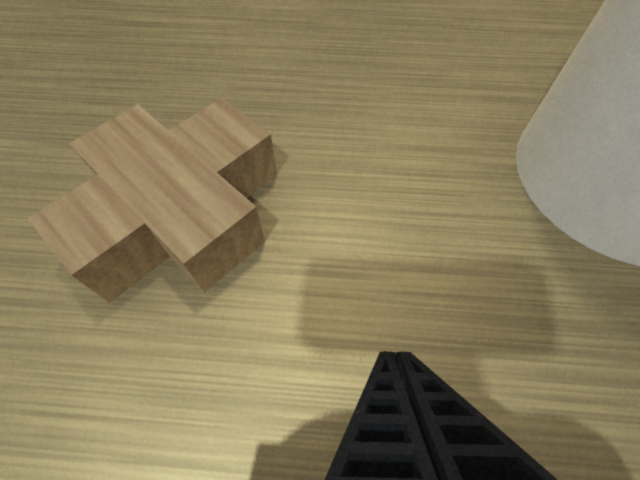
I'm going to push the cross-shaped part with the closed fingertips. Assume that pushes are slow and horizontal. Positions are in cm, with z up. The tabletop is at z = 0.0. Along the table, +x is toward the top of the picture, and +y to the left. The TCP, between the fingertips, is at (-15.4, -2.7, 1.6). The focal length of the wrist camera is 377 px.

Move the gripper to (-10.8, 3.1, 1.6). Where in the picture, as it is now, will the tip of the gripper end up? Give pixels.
(209, 222)

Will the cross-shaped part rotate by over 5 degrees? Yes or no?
No

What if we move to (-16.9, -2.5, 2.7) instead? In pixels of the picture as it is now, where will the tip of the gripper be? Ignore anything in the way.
(399, 416)
